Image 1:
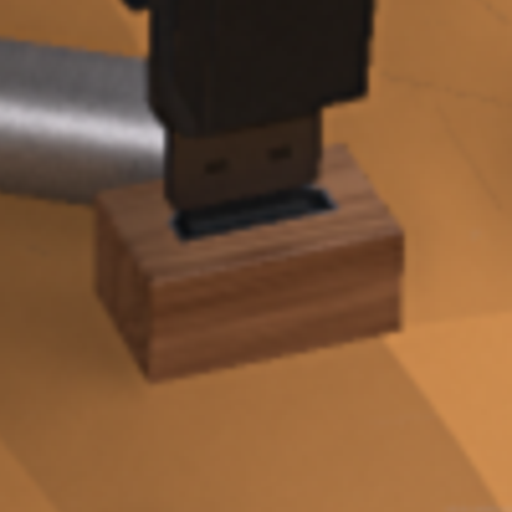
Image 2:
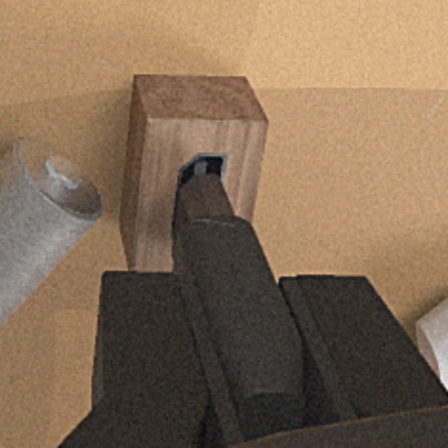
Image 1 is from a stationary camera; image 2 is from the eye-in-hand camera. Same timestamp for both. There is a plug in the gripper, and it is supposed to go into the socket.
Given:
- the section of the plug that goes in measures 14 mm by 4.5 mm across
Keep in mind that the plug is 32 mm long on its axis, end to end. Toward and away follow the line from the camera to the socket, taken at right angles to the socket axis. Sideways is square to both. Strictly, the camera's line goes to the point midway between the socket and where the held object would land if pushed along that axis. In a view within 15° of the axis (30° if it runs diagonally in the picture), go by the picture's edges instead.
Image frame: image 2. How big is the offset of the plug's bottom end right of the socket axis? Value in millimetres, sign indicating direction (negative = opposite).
-1.1
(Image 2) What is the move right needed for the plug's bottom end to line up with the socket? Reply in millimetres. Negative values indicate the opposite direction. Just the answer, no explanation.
1.1
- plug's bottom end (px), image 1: x=238, y=185
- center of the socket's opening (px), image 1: x=249, y=209
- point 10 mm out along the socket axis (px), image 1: x=251, y=117
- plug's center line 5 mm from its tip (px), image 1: x=239, y=139
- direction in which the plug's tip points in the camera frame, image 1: [0.00, 0.87, 0.50]
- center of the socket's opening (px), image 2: x=197, y=204
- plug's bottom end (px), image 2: x=193, y=220
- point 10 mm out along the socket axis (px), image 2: x=214, y=257
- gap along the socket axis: 2.2 mm
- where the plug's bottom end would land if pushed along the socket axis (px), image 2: x=189, y=209
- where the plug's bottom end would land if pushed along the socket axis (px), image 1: x=237, y=205
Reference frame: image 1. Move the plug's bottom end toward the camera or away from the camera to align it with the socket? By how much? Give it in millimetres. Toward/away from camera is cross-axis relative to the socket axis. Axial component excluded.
toward, 0.5 mm
